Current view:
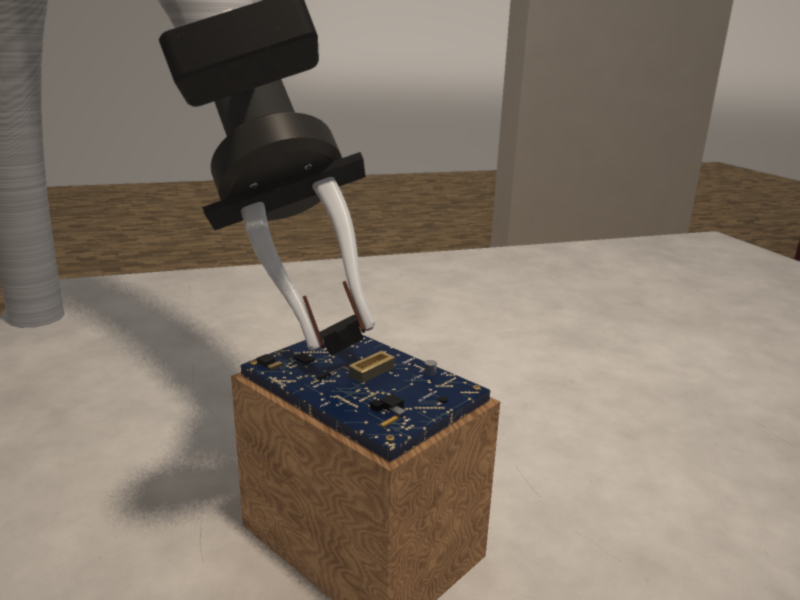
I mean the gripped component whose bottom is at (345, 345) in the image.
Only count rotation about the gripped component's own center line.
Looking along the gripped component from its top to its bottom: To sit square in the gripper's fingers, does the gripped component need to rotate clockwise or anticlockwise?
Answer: clockwise

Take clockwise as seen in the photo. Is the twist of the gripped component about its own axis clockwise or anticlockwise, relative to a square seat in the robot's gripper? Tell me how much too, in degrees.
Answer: 10° anticlockwise

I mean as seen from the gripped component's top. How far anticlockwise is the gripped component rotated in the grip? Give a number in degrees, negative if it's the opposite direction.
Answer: 10
